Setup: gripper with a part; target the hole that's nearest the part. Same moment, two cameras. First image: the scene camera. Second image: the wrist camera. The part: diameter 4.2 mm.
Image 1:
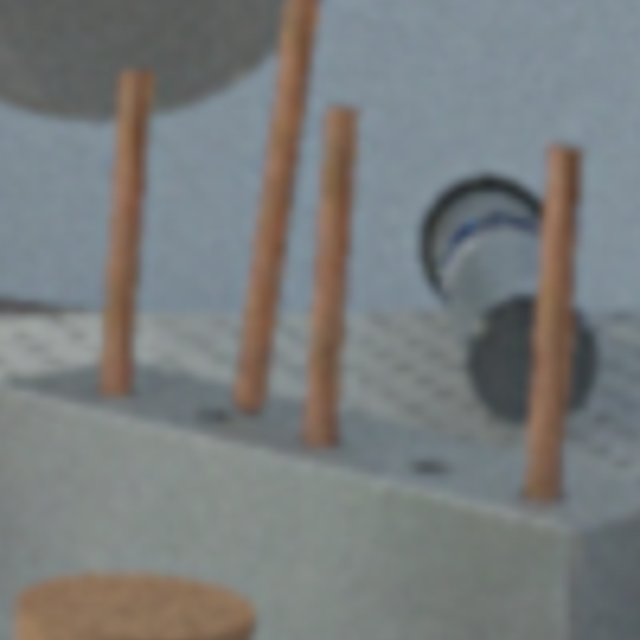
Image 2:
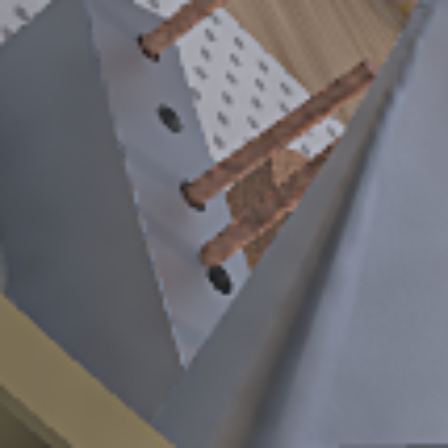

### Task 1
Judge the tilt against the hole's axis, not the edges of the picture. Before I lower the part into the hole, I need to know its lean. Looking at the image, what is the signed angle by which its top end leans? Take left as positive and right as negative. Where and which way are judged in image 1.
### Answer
-4°
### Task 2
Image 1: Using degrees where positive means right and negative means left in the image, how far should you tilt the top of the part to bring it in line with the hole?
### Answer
-4°
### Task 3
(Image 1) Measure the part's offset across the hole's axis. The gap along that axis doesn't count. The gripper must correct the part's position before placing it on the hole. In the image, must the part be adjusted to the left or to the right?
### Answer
To the left
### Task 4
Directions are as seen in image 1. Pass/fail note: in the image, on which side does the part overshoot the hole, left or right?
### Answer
Right
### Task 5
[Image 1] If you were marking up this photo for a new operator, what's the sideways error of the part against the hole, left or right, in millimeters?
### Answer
Right, 3.9 mm
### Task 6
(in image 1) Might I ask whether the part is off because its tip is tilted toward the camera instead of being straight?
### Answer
No
